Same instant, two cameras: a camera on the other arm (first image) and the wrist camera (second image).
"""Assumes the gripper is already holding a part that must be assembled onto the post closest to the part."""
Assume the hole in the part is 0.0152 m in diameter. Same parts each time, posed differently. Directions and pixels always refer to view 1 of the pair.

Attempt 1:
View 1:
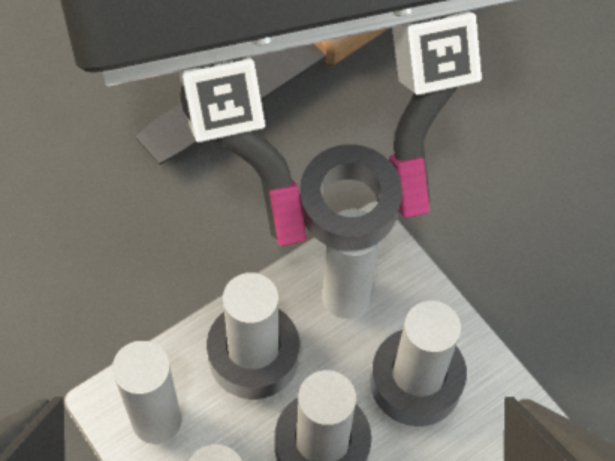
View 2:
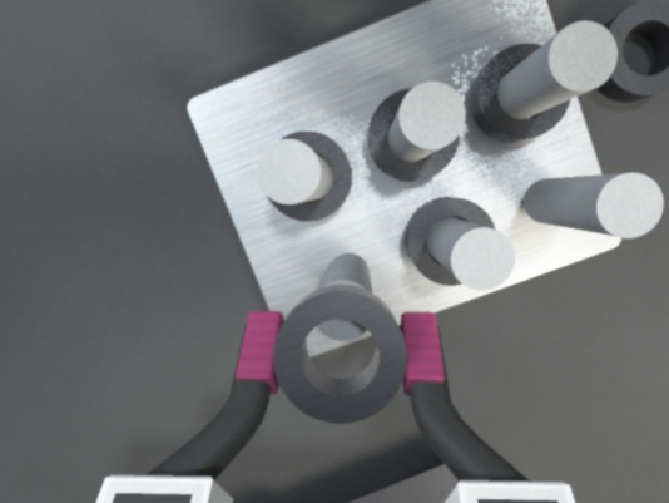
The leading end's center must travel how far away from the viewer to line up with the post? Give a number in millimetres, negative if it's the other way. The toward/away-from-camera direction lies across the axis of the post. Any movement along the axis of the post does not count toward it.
-6
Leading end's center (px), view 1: (348, 205)
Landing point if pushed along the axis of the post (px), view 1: (348, 211)

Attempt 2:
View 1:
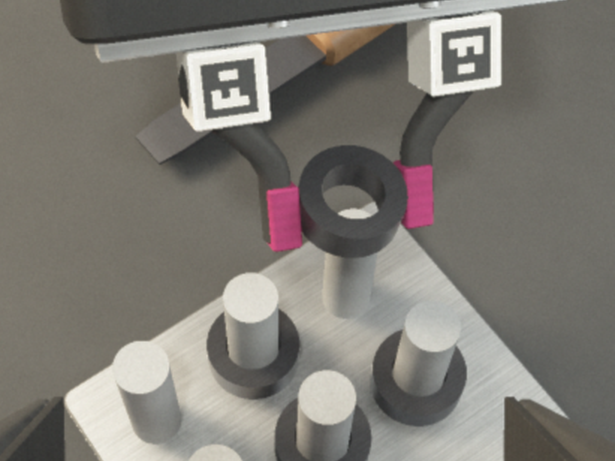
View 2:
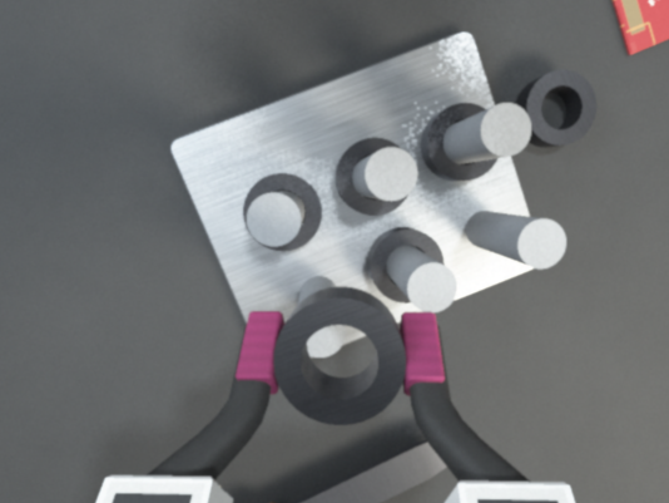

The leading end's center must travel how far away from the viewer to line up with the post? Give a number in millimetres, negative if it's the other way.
+6
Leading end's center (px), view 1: (347, 211)
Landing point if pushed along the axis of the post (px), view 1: (342, 252)

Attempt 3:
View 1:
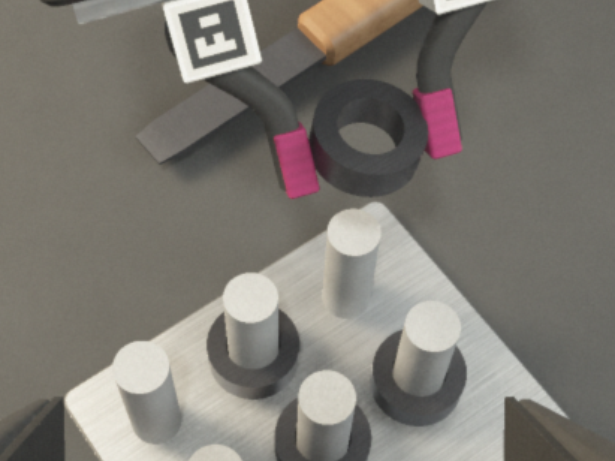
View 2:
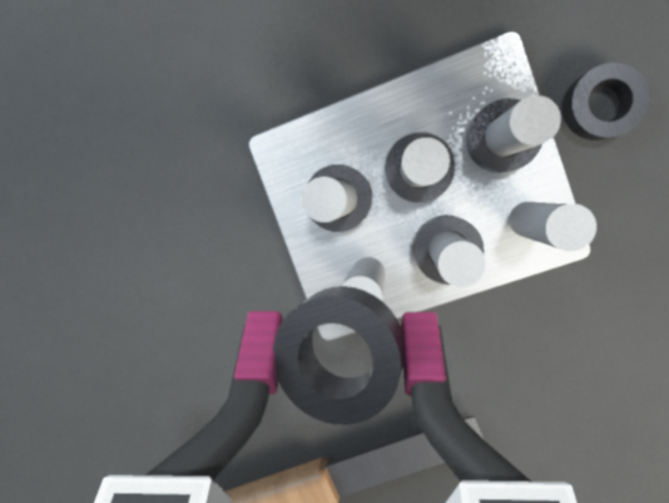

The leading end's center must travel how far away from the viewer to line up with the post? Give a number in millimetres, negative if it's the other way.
0
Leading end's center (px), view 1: (363, 149)
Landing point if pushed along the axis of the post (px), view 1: (353, 232)

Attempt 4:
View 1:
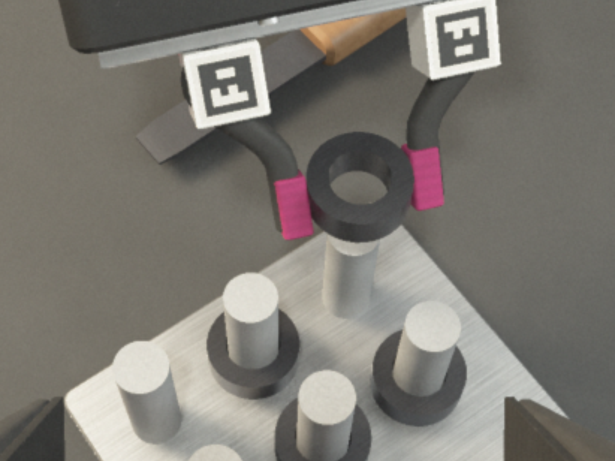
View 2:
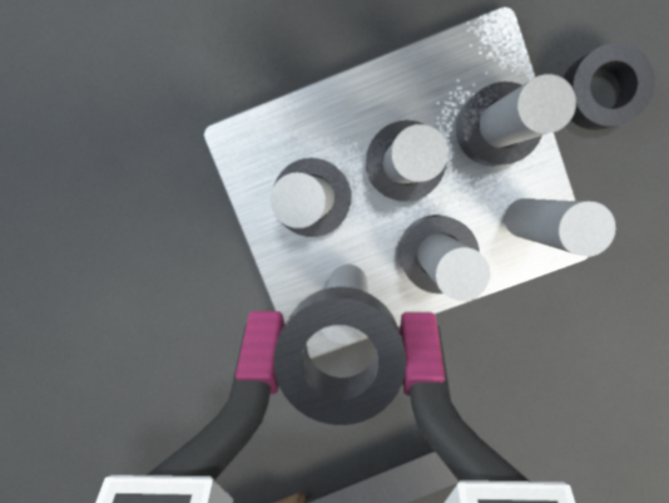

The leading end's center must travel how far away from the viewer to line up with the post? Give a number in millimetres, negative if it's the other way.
0
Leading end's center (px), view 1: (357, 197)
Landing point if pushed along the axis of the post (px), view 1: (353, 231)

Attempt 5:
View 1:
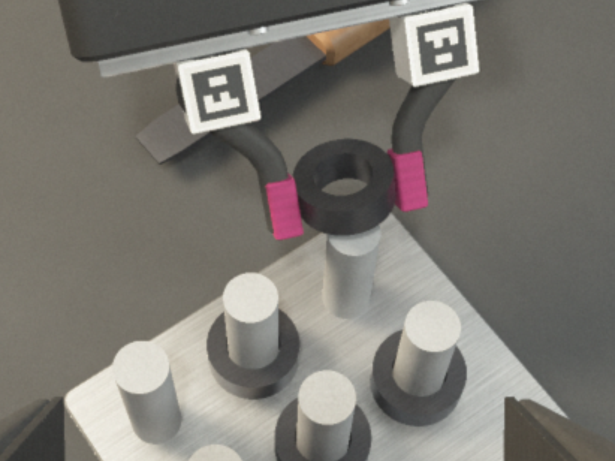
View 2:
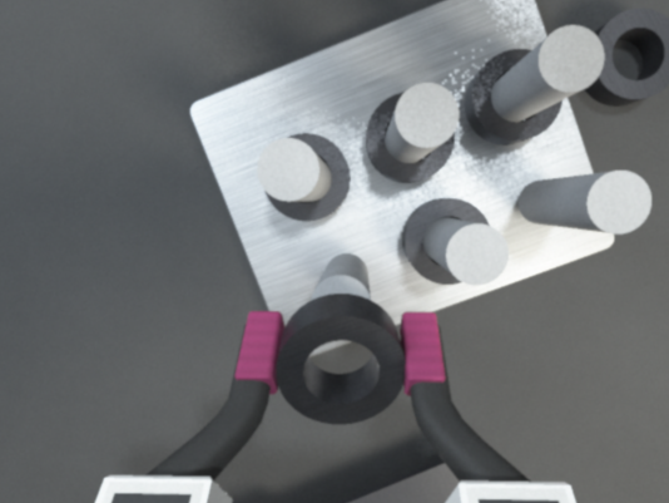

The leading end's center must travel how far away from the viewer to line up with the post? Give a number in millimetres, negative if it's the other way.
-7
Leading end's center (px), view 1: (346, 199)
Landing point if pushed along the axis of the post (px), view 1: (345, 206)
